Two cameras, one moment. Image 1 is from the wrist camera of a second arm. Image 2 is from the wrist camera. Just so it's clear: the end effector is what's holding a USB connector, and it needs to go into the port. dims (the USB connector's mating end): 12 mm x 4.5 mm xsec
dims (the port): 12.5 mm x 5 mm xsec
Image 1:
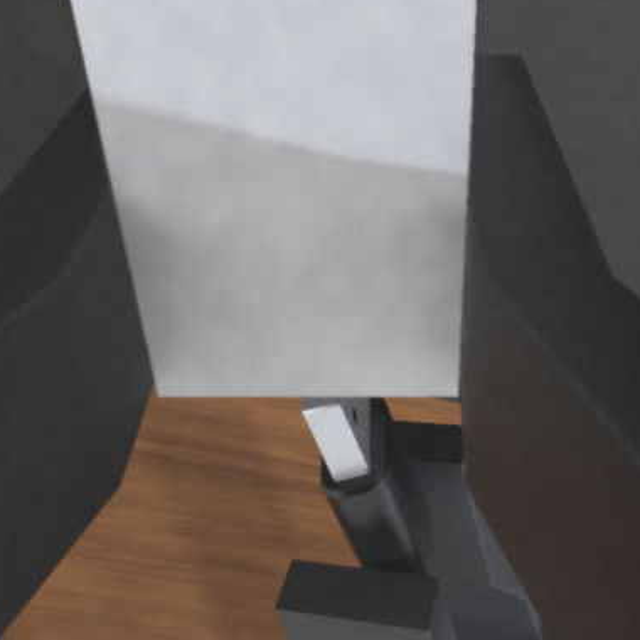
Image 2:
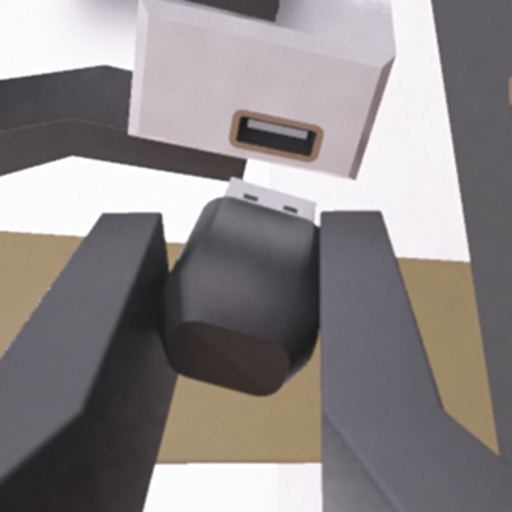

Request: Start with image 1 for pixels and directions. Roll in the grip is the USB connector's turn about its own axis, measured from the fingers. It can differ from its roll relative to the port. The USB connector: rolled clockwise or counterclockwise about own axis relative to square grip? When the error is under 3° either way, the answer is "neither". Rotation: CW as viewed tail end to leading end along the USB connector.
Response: clockwise
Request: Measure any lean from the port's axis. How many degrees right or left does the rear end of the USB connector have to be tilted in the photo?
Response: 15° left.
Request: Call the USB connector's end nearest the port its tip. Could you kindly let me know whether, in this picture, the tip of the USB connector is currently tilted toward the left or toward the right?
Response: The tip is tilted toward the left.
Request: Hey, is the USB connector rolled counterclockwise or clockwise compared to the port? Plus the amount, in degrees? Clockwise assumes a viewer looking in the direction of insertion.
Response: clockwise, 3°
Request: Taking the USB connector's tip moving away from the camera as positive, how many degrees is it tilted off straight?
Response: 7°
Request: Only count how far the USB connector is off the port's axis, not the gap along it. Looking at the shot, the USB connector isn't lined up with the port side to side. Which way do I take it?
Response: Left
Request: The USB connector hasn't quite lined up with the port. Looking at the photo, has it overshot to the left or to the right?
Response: It has overshot to the right.
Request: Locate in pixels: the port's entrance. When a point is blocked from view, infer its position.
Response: [279, 225]
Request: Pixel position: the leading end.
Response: [322, 370]
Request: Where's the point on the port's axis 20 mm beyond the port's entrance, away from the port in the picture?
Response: [292, 358]
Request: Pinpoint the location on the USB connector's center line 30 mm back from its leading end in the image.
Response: [394, 531]
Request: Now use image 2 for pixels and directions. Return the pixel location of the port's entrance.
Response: [276, 136]
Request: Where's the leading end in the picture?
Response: [270, 203]
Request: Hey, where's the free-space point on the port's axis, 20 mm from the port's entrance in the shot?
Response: [266, 212]
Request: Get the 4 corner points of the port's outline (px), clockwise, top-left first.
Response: [240, 115], [317, 131], [310, 157], [235, 141]
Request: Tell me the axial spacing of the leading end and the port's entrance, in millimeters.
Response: 22 mm
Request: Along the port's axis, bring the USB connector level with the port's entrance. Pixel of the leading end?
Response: [280, 118]
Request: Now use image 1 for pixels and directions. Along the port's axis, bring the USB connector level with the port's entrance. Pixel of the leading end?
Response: [311, 224]
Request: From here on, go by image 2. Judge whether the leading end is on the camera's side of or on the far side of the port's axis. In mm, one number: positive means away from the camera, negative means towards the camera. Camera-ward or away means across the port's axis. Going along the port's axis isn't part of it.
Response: -3
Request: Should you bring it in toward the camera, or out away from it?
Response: Out away from it
